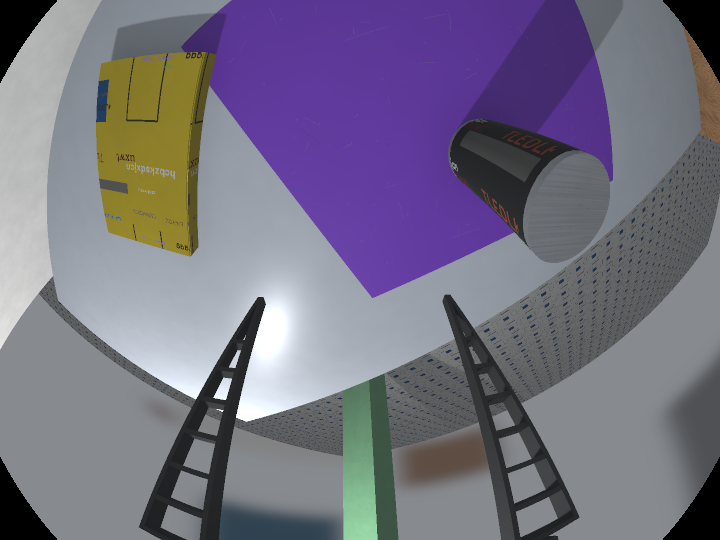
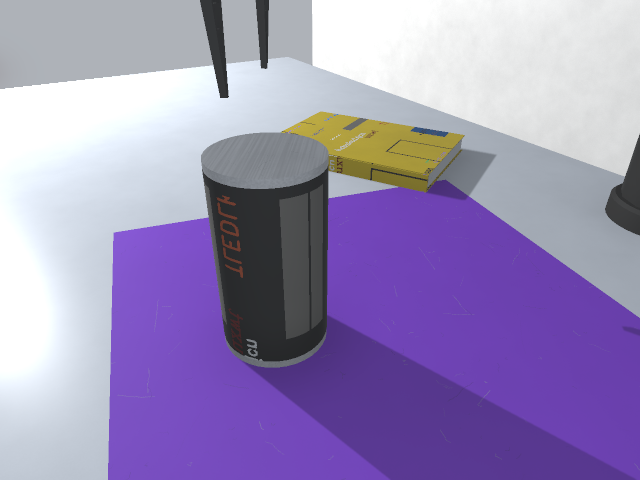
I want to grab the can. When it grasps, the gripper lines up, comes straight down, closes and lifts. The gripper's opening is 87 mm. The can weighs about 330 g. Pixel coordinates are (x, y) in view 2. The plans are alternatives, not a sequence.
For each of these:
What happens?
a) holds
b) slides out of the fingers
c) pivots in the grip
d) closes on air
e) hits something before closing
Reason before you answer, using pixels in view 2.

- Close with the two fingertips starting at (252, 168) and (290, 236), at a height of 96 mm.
Way in: clear.
The fingers overlap it by 26 mm from their tips.
Width at the pads: 65 mm
Once gripped, the pads press on it head-on.
Weight: about 330 g
Center of mass: (271, 251), 1 mm horizontally from the middle of where it's gripped
The pads can hold that.
Answer: a

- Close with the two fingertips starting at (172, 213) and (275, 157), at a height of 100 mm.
Way in: clear.
The fingers overlap it by 22 mm from their tips.
They meet a corner or a slope.
That's too steep for friction to hold.
Answer: b

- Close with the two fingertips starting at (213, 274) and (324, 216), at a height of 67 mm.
Way in: clear.
The fingers overlap it by 55 mm from their tips.
Width at the pads: 65 mm
Once gripped, the pads press on it head-on.
Weight: about 330 g
Center of mass: (271, 251), 2 mm horizontally from the middle of where it's gripped
The pads can hold that.
Answer: a

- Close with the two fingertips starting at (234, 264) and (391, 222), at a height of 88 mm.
Way in: clear.
Between the pads: nothing. They close 7 mm to the side of it.
Answer: d

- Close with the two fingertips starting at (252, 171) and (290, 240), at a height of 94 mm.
Way in: clear.
The fingers overlap it by 28 mm from their tips.
Width at the pads: 65 mm
Once gripped, the pads press on it head-on.
Weight: about 330 g
Center of mass: (271, 251), 2 mm horizontally from the middle of where it's gripped
The pads can hold that.
Answer: a
